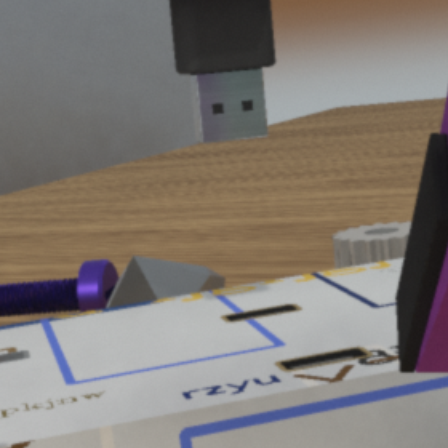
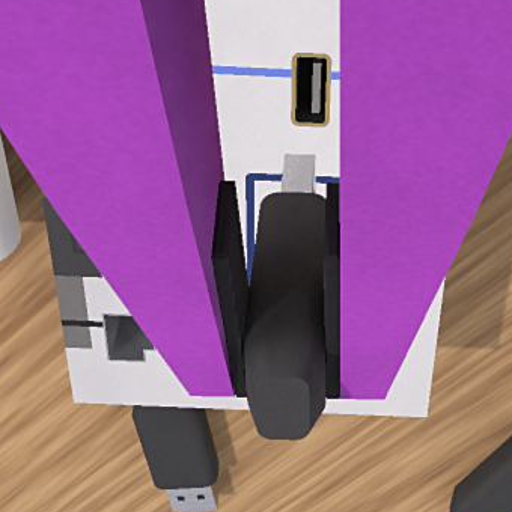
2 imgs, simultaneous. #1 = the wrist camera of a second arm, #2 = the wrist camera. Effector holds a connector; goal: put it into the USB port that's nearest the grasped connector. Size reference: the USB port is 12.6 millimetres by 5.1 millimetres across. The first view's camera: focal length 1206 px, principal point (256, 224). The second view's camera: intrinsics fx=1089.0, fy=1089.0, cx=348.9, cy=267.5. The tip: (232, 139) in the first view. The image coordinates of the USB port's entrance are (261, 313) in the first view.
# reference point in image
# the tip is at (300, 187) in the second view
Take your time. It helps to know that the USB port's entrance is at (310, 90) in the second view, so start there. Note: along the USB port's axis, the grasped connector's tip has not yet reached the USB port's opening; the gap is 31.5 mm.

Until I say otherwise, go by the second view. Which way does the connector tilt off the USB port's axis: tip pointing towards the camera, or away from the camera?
towards
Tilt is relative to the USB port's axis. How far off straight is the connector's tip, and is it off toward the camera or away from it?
2°, toward the camera
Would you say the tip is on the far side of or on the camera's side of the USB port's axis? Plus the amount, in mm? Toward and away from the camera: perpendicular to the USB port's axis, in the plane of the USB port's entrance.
1.5 mm to the camera's side
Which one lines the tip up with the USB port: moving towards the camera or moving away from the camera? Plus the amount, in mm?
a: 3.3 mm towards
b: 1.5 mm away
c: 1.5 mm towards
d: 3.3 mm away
b
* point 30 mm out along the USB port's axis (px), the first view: (241, 146)
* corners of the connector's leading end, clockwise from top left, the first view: (195, 142), (261, 135), (268, 136), (201, 143)
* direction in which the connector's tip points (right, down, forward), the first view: [0.09, 0.99, 0.14]
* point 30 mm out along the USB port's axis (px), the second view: (302, 190)
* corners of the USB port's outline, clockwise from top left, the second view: (296, 56), (327, 57), (324, 123), (295, 122)
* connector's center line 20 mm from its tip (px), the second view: (293, 275)
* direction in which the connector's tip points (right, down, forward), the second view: [0.01, -0.65, 0.76]
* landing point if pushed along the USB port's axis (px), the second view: (309, 82)
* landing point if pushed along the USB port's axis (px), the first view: (253, 314)
